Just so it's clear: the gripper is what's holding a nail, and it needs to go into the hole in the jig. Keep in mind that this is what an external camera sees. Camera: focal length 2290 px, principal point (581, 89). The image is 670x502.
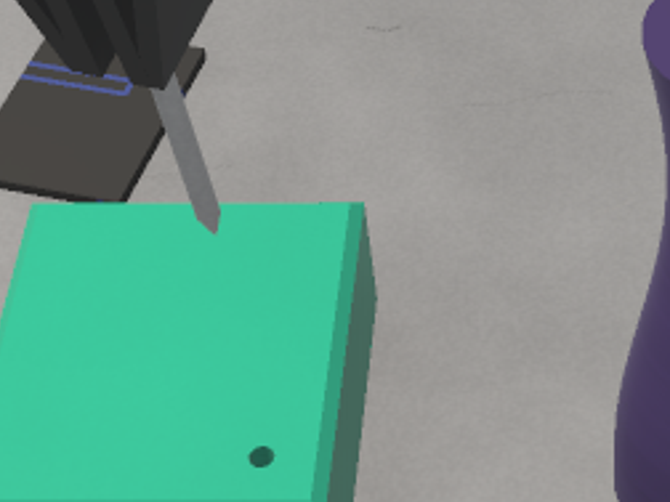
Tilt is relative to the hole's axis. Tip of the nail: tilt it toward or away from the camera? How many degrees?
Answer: Toward, 10°
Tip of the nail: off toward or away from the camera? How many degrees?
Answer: Away, 10°
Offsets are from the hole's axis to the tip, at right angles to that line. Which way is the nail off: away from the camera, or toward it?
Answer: away
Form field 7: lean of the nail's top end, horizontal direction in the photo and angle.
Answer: Left, 4°
